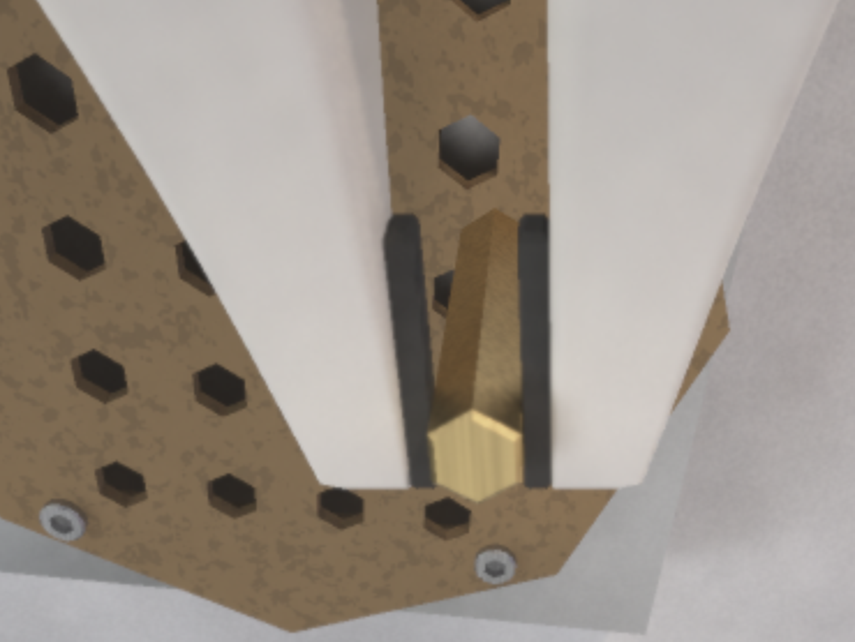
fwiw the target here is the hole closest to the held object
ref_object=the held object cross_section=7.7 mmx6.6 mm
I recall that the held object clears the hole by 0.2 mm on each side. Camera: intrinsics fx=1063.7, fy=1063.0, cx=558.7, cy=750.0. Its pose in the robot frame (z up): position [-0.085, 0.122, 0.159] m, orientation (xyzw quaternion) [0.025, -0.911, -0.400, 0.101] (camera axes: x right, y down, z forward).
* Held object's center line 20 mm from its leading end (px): [487, 338]
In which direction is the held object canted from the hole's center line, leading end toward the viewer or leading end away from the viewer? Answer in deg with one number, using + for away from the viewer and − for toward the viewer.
1
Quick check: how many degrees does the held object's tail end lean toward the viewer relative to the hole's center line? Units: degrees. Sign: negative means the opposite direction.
1
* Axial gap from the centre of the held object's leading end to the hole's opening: 29.3 mm
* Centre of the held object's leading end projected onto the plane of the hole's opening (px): [506, 146]
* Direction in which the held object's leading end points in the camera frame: [0.00, -0.72, 0.70]
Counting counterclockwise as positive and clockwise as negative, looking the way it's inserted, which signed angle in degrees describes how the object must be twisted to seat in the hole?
-7°
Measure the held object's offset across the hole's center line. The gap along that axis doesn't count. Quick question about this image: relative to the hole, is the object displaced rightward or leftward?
It's displaced rightward.
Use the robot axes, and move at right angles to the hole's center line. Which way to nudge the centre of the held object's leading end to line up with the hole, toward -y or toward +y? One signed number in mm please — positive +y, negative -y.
1.3
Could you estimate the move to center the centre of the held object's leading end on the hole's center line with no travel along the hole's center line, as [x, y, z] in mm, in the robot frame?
[4.3, 1.3, -0.7]
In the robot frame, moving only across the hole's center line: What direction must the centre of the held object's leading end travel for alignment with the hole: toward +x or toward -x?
+x
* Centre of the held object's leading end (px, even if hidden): [496, 247]
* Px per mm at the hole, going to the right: 8.7
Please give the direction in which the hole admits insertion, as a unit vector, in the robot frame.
[-0.17, 0.00, -0.99]
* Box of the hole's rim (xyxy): [438, 116, 499, 188]
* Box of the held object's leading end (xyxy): [466, 214, 526, 279]
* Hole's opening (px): [468, 153]
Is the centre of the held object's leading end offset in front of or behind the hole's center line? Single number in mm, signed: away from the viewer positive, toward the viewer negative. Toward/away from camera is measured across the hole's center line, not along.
-1.6
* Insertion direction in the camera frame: [0.00, -0.73, 0.68]
